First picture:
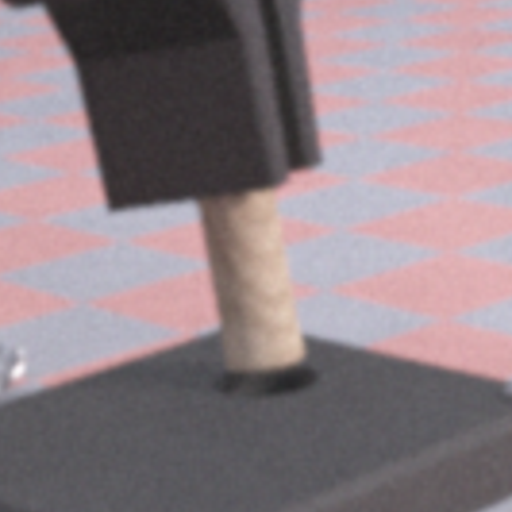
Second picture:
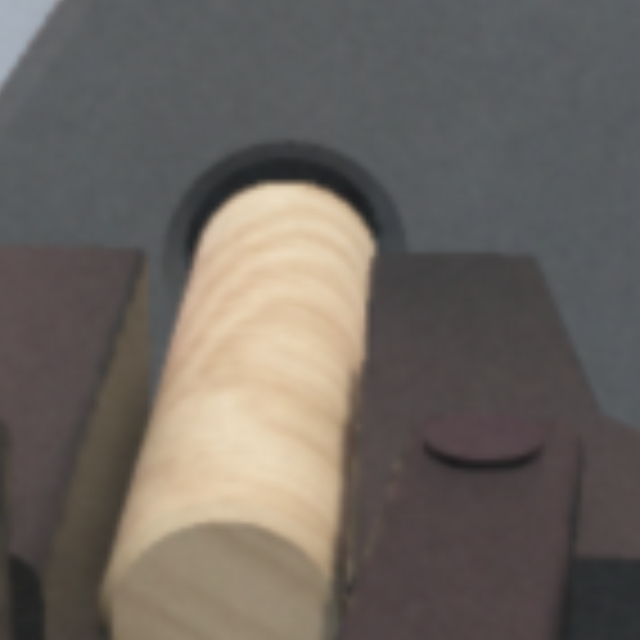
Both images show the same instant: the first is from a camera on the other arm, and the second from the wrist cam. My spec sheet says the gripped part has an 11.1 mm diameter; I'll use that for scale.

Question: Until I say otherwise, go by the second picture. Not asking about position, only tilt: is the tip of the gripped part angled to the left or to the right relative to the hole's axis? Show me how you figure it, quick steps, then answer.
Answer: Tip at (287, 266)
30 mm back along its center line: (253, 465)
If it were straight, that would be at (312, 398)
The difference has a component of 60.4 px to the left
At about 20.25 px/mm, that's 60.4 / 20.25 = 3.0 mm
Its back end leans asin(3.0 / 30) = 6° that way, so its tip points to the right
=> right
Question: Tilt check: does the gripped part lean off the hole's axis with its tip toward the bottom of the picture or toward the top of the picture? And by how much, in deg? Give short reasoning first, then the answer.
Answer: Tip at (287, 266)
30 mm back along its center line: (253, 465)
If it were straight, that would be at (312, 398)
The difference has a component of 65.8 px toward the bottom of the picture
At about 19.48 px/mm, that's 65.8 / 19.48 = 3.4 mm
Its back end leans asin(3.4 / 30) = 7° that way, so its tip points toward the top of the picture
=> up, 7 degrees
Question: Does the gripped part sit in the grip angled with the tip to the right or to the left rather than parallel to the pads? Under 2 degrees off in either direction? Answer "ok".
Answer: ok
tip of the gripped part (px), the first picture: (266, 364)
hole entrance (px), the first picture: (266, 380)
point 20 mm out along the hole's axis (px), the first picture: (253, 245)
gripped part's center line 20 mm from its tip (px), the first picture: (241, 227)
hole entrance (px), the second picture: (286, 261)
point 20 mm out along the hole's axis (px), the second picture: (301, 340)
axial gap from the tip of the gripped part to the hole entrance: 2.4 mm
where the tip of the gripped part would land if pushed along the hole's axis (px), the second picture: (286, 257)
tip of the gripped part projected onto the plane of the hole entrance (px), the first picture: (267, 380)
